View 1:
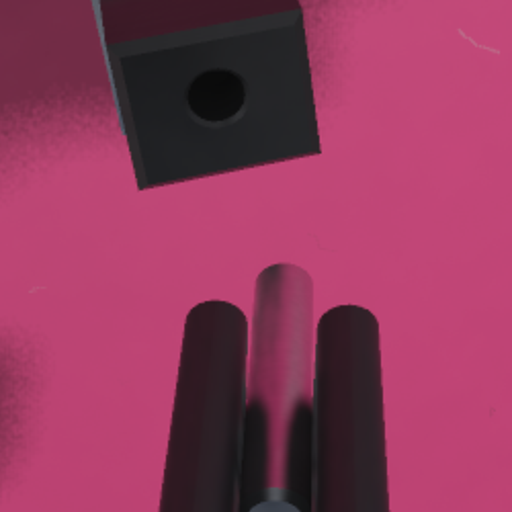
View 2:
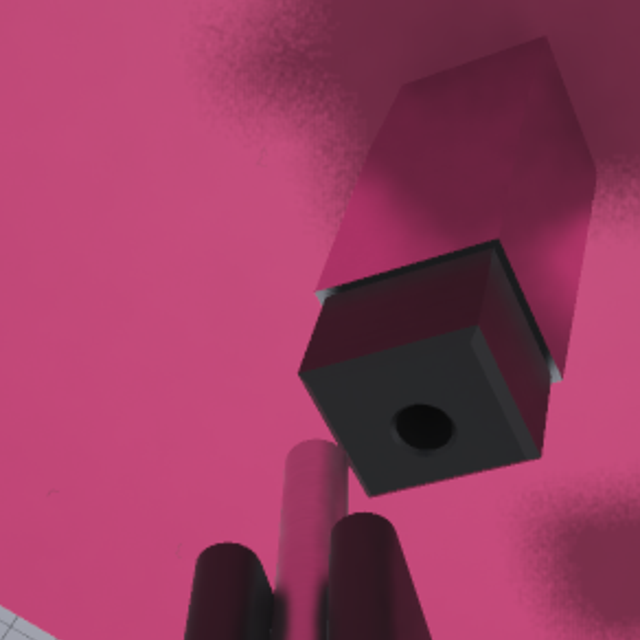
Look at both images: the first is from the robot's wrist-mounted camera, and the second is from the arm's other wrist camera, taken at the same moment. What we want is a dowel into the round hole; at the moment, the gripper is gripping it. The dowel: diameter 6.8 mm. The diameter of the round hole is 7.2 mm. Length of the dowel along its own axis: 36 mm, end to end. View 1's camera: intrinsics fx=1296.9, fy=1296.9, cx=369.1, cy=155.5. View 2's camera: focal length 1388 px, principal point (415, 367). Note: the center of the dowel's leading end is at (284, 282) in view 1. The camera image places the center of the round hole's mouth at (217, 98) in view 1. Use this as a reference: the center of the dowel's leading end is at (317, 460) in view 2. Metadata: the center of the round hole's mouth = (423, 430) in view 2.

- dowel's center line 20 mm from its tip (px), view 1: (279, 401)
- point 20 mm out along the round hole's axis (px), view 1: (240, 181)
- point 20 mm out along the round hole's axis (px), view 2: (396, 543)
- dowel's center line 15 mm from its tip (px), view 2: (312, 551)
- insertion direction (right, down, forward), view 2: [0.15, -0.59, 0.79]
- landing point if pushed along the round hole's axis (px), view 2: (354, 346)
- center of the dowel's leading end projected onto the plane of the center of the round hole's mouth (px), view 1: (256, 188)
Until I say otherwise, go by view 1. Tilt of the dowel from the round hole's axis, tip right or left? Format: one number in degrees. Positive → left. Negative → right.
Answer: -11
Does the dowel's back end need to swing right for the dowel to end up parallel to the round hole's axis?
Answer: yes
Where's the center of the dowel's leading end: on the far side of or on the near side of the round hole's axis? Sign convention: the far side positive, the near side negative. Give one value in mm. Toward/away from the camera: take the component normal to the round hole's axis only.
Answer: +14
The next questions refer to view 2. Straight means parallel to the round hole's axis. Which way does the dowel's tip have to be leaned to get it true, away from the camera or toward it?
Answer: Toward
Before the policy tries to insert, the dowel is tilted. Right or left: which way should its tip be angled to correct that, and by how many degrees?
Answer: Right, 9 degrees
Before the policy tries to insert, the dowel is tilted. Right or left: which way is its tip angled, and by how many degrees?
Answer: Left, 9 degrees
